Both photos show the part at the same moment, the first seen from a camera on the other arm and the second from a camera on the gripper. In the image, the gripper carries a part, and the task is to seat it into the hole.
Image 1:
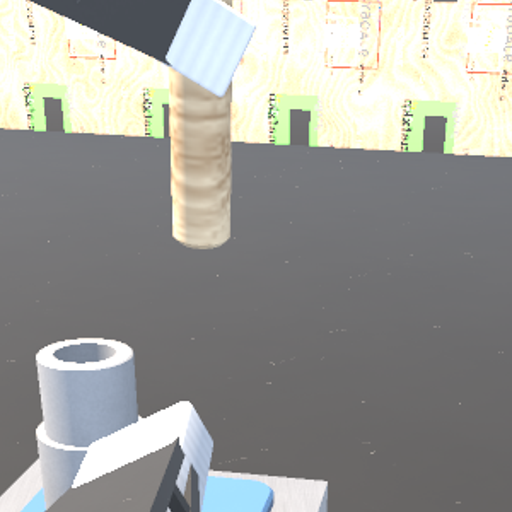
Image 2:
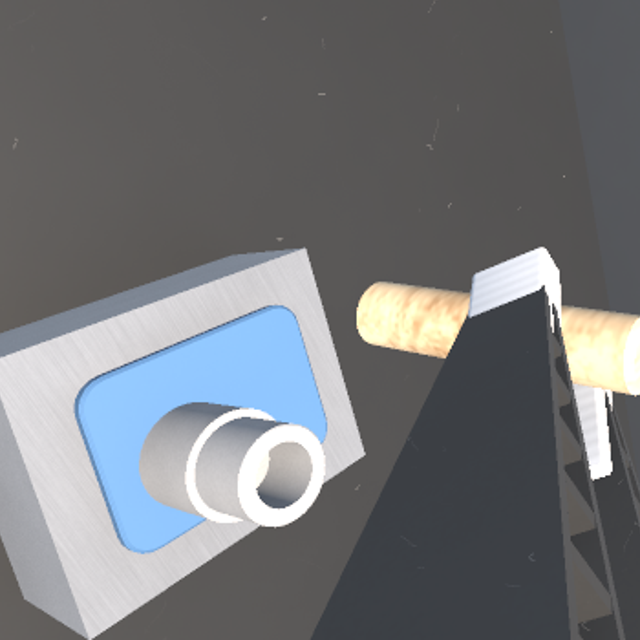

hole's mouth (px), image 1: (84, 352)
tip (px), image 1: (201, 239)
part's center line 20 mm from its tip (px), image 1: (201, 153)
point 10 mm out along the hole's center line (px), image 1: (80, 308)
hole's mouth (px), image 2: (284, 474)
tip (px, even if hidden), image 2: (375, 312)
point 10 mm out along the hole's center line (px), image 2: (312, 480)
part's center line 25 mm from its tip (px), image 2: (466, 327)
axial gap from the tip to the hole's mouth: 19.7 mm
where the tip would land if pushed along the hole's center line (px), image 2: (320, 312)
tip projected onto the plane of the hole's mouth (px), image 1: (204, 320)
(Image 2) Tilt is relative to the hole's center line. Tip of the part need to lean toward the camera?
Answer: No
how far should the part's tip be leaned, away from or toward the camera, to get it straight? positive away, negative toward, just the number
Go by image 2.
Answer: +8°
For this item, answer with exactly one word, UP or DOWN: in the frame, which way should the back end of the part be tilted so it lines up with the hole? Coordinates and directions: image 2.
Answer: UP
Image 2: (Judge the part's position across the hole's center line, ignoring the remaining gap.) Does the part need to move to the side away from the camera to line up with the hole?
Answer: No
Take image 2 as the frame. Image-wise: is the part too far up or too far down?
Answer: Too far up
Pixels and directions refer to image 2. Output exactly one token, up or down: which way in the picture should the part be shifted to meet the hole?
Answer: down
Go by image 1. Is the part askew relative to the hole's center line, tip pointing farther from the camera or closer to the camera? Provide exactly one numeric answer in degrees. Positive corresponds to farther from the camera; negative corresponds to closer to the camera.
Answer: 10
